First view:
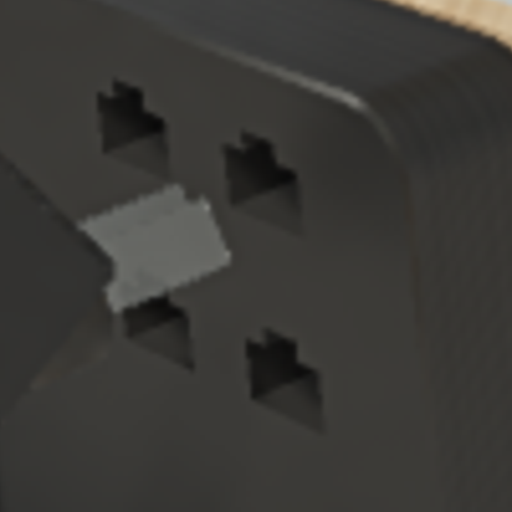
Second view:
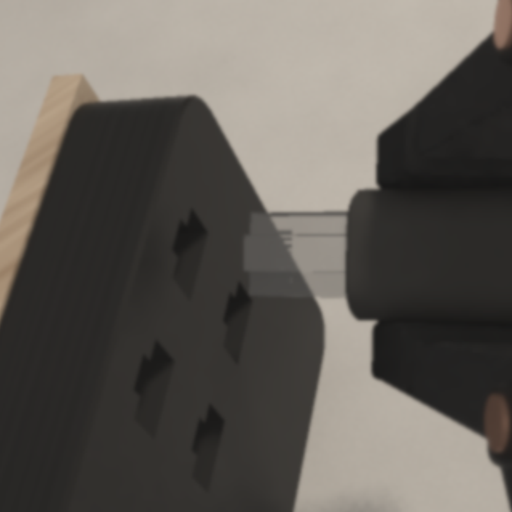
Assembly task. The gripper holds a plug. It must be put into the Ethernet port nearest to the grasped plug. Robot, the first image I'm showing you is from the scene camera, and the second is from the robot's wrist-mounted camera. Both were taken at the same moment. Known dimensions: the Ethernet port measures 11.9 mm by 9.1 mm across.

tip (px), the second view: (257, 255)
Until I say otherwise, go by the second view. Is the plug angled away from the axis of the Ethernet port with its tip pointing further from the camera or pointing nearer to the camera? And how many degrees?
0 deg
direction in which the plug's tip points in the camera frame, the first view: [0.73, -0.25, 0.63]
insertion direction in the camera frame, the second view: [-0.90, -0.02, 0.44]
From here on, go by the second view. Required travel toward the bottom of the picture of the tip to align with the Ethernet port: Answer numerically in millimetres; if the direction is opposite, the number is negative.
-0.1
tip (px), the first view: (191, 242)
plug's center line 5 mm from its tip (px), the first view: (148, 259)
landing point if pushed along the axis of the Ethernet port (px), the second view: (196, 254)
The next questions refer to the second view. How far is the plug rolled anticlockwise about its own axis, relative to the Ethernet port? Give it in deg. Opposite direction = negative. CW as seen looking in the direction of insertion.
29
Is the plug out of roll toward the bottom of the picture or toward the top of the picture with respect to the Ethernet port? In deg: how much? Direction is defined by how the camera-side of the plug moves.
down, 29 deg
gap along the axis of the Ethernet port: 9.5 mm
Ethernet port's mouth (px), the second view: (190, 254)
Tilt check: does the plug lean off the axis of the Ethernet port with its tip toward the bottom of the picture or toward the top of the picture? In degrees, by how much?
0 deg
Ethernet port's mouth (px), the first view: (262, 190)
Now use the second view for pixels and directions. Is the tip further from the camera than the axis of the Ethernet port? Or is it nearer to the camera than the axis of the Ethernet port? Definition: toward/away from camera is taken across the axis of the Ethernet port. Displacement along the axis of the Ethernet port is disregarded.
further
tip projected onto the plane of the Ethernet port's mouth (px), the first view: (270, 209)
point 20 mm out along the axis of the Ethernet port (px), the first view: (92, 260)
